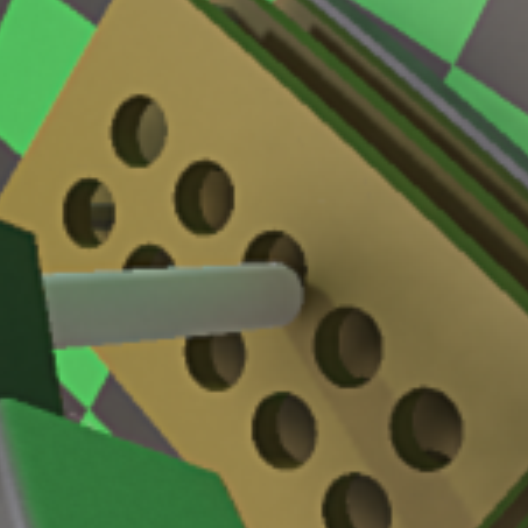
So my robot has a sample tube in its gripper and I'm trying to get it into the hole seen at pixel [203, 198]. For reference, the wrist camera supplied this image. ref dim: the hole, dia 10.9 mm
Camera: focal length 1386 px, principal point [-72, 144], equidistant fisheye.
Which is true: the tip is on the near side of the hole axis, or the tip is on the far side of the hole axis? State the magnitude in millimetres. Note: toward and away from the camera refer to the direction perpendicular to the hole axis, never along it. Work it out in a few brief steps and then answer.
Tip at [279, 294], hole at [203, 198]
Gap along the axis ≈ 3.0 mm
Pushed straight in, it lands at [292, 293]
Its miss has a component of 85.9 px to the near side
Scale that way ≈ 5.9 px/mm
Offset = 85.9 / 5.9 = 14.6 mm
=> Near side, 14.6 mm
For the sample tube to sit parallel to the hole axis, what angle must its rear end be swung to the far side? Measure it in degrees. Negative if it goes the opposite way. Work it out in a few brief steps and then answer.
Tip at [279, 294]
30 mm back along its center line: [123, 306]
If it were straight, that would be at [136, 306]
The difference has a component of 13.5 px to the far side
At about 6.55 px/mm, that's 13.5 / 6.55 = 2.1 mm
Its rear end leans asin(2.1 / 30) = 4° that way, so its tip points to the near side
=> -4
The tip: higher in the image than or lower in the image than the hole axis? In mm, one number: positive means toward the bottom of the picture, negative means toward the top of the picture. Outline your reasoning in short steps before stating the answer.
Tip at [279, 294], hole at [203, 198]
Gap along the axis ≈ 3.0 mm
Pushed straight in, it lands at [292, 293]
Its miss has a component of 98.5 px toward the bottom of the picture
Scale that way ≈ 7.27 px/mm
Offset = 98.5 / 7.27 = 13.5 mm
=> 13.5
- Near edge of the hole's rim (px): [234, 196]
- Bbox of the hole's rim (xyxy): [173, 159, 234, 236]
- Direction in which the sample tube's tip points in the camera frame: [0.79, 0.03, 0.61]
